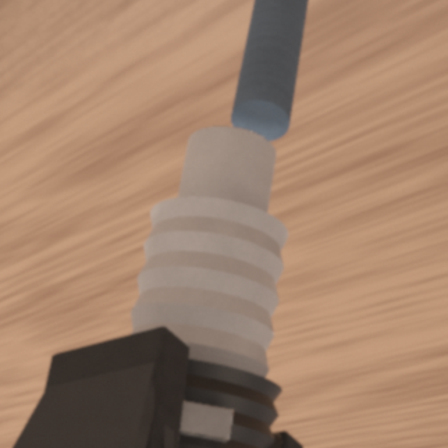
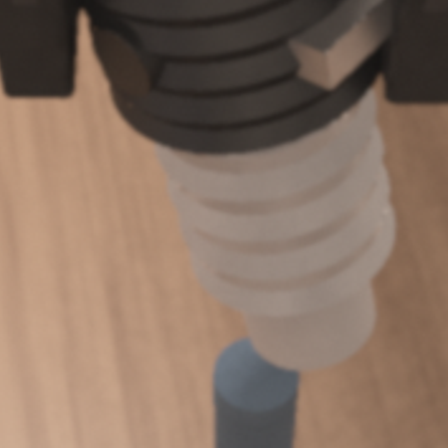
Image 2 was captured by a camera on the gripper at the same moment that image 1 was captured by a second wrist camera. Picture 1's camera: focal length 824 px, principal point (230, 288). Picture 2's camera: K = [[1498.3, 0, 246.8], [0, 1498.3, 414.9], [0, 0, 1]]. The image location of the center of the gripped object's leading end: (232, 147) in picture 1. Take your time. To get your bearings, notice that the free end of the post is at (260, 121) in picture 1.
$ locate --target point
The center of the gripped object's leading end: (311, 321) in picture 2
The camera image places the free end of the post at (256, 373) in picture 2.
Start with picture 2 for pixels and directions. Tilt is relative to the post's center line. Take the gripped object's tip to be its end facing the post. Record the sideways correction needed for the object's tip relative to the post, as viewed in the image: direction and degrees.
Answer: Left, 12°
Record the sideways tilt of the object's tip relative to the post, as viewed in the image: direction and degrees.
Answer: Right, 12°
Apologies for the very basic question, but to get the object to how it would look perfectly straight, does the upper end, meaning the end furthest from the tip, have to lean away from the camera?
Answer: No
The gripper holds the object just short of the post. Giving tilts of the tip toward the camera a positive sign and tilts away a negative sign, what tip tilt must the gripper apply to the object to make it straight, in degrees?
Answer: -7°
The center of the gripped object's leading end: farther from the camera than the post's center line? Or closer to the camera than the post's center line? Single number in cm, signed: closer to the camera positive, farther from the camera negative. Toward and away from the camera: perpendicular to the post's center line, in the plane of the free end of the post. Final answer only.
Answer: -0.07
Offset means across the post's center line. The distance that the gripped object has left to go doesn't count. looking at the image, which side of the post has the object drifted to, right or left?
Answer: right
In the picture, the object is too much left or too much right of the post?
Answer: Too much right
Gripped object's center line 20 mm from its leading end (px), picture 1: (213, 261)
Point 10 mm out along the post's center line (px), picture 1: (252, 165)
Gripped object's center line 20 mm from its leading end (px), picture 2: (281, 196)
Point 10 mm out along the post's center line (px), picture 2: (258, 327)
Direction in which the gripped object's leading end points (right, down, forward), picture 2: [0.19, 0.60, 0.78]
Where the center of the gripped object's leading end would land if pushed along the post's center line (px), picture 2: (306, 372)
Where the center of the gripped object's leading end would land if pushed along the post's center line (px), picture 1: (242, 98)
